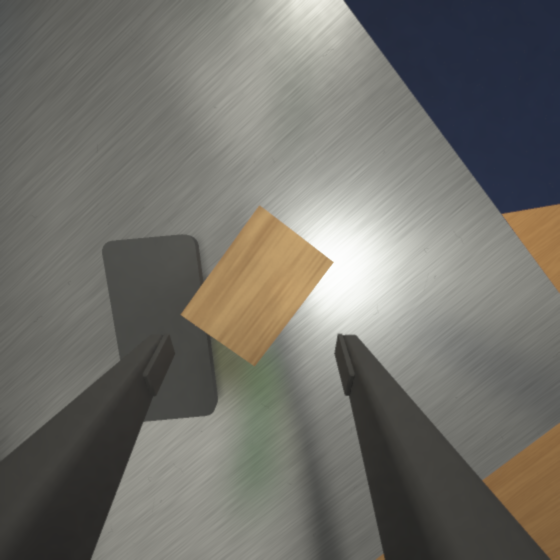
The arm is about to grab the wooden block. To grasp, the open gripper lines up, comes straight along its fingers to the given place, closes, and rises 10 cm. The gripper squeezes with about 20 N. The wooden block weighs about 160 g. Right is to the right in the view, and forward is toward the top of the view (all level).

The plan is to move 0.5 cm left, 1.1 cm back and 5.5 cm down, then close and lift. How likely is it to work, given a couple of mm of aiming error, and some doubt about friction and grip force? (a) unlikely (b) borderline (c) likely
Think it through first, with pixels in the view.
Open fingertips: (199, 330) and (308, 330)
Their height above the table: 4.5 cm
Way in: clear.
The fingers overlap it by 3.3 cm from their tips.
They meet a corner or a slope.
That's too steep for friction to hold.
Answer: a

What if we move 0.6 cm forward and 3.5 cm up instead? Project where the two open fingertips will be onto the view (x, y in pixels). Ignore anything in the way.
(123, 365) and (362, 365)

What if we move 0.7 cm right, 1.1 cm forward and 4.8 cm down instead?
(214, 298) and (328, 298)
